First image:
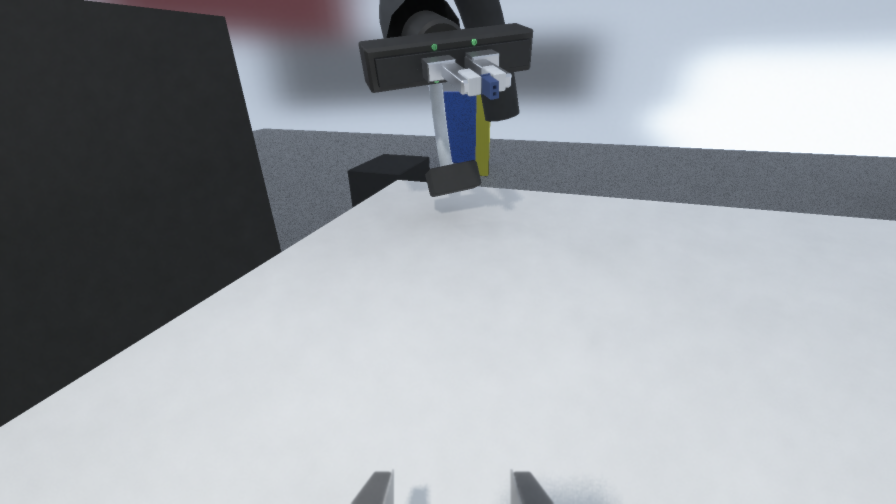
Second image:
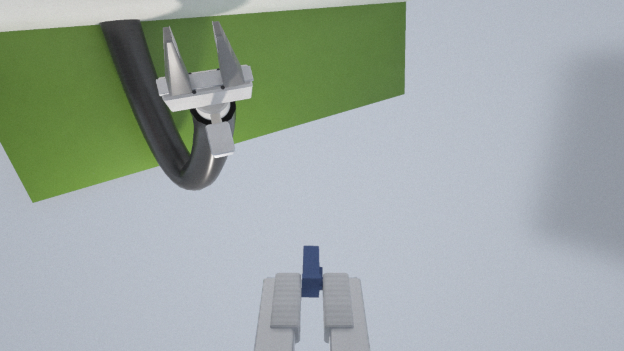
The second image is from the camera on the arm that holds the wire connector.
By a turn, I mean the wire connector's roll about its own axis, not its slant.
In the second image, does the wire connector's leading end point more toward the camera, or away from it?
away
